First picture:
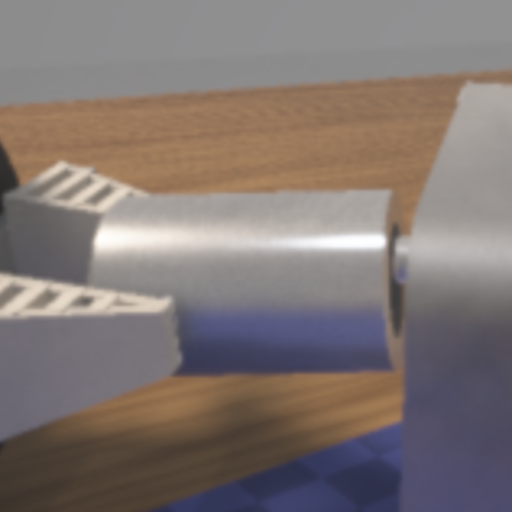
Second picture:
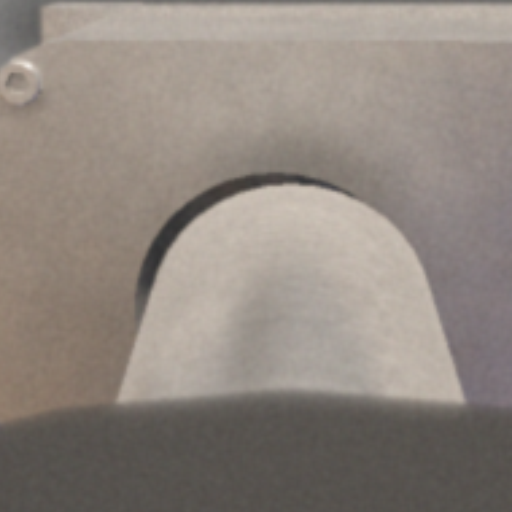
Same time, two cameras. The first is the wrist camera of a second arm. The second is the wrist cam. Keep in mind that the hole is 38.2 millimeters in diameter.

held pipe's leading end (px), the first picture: [396, 280]
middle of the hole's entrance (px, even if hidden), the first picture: [449, 292]
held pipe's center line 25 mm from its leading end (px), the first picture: [266, 283]
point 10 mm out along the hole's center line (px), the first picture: [398, 289]
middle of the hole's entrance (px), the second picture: [275, 311]
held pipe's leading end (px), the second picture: [291, 319]
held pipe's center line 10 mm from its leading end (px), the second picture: [291, 357]
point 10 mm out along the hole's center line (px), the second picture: [273, 339]
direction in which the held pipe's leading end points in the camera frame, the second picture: [0.00, -0.22, 0.97]
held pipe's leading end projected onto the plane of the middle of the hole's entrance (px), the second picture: [292, 291]
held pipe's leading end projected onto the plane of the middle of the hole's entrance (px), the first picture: [449, 283]

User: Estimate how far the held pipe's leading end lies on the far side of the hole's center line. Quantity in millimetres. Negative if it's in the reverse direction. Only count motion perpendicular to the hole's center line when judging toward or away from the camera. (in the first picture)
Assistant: -3.1

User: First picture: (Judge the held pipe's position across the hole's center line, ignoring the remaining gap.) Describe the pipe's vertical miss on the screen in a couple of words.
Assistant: Too far up

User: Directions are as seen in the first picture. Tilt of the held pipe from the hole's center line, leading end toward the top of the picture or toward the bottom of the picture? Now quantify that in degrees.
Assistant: 4° up

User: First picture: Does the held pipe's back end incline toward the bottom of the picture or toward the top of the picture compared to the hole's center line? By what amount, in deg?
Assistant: 4° down
